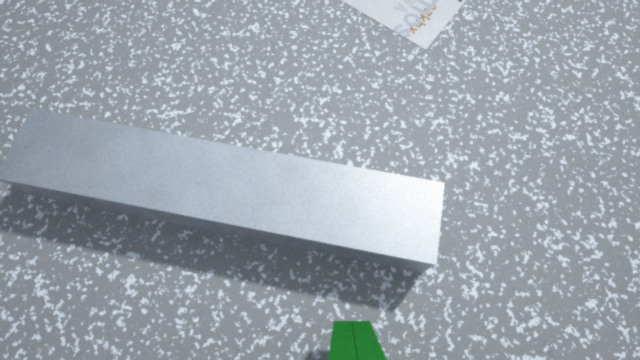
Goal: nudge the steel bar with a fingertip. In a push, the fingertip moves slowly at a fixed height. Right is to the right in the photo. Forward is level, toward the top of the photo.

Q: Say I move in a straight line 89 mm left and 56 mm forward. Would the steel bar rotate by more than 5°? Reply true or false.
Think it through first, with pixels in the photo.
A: The push goes from (351, 331) to (122, 178).
In the photo, it goes mostly left.
The center of mass is at (224, 189).
The push's line passes below the center of mass.
Pushing left, below the center of mass, turns it clockwise.
Answer: true

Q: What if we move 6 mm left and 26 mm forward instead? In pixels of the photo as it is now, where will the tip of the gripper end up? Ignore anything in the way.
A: (333, 256)

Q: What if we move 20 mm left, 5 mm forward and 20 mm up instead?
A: (287, 312)
